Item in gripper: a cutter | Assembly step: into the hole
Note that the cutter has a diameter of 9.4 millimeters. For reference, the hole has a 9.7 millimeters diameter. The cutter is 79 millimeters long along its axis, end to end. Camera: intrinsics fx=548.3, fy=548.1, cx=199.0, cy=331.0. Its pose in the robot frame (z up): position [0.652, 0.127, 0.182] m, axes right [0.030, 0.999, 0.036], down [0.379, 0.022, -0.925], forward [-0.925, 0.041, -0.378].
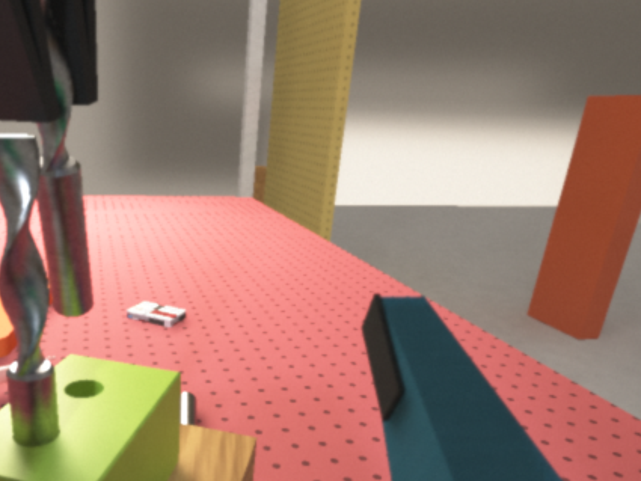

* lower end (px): (74, 307)
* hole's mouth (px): (83, 388)
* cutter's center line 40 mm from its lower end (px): (52, 138)
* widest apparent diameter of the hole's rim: 40 px
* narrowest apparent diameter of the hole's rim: 18 px
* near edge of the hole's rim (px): (84, 398)
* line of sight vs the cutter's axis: 53°
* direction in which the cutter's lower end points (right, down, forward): [-0.04, 0.77, 0.64]
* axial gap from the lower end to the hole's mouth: 20 mm
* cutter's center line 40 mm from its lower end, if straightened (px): (64, 125)
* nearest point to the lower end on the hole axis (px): (80, 311)
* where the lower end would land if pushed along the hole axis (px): (78, 383)
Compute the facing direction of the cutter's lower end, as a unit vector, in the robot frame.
[-0.30, 0.00, -0.95]
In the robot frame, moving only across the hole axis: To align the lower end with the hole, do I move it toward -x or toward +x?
+x
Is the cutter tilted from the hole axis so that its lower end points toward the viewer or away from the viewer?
away
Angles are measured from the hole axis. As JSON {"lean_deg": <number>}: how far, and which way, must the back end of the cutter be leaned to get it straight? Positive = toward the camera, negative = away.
{"lean_deg": -17}
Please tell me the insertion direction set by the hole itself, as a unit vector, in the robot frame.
[0.00, 0.00, -1.00]
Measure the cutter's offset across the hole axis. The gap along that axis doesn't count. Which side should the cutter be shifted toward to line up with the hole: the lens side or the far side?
the lens side
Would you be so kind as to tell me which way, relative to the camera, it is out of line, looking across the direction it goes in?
Away from the camera
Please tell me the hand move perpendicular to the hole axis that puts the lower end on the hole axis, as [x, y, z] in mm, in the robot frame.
[2.5, 1.9, 0.0]
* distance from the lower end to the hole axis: 3 mm
